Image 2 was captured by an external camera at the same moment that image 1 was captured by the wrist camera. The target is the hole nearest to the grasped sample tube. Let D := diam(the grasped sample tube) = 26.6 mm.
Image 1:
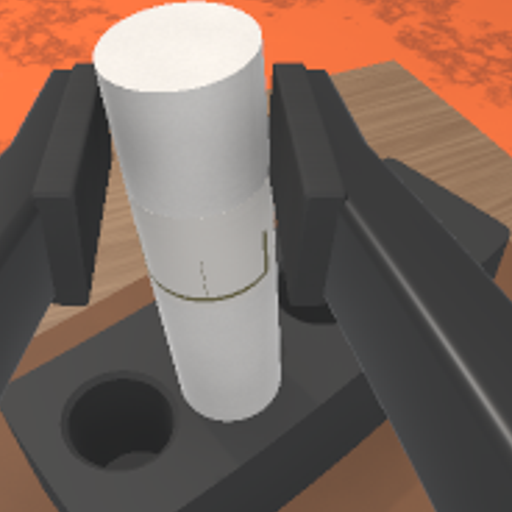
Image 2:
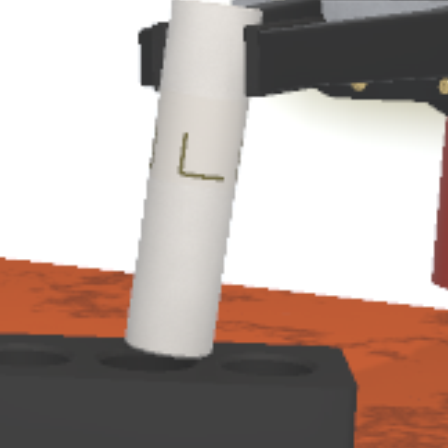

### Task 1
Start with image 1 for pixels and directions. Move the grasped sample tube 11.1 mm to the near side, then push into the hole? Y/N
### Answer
No. That move goes the wrong way. Tilt the grasped sample tube's upper end 4° right and 4° to the far side, pivoting on its lower end. Move the grasped sample tube 11.1 mm to the far side. Then push it straight in.
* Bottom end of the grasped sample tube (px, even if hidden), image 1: [230, 378]
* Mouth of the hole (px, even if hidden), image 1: [228, 349]
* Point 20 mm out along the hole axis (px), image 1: [227, 304]
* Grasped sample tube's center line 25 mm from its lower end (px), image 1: [222, 327]
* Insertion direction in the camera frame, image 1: [0.05, 0.81, 0.58]
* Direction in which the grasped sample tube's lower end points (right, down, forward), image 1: [0.13, 0.77, 0.63]
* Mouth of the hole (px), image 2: [146, 359]
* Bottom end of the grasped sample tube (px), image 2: [167, 348]
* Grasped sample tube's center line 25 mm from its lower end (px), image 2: [179, 267]
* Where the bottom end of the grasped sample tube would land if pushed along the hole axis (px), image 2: [167, 354]
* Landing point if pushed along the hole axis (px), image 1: [230, 382]
